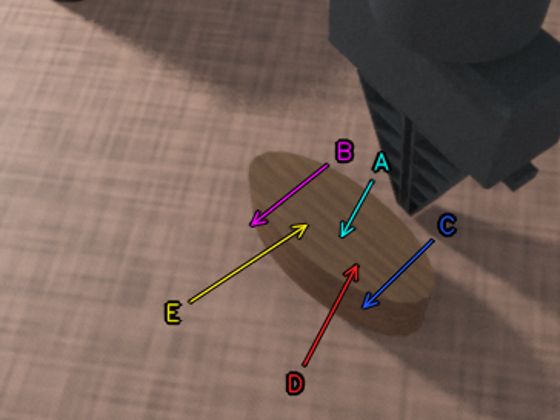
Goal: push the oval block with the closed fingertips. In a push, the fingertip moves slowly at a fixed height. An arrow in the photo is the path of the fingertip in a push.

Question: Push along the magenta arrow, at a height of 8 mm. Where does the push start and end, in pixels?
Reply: From [327, 165] to [252, 224]

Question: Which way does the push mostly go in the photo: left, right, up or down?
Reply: left

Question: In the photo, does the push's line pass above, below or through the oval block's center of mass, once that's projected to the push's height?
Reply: Above it

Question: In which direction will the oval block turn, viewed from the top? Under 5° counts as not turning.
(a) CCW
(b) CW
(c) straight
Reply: a
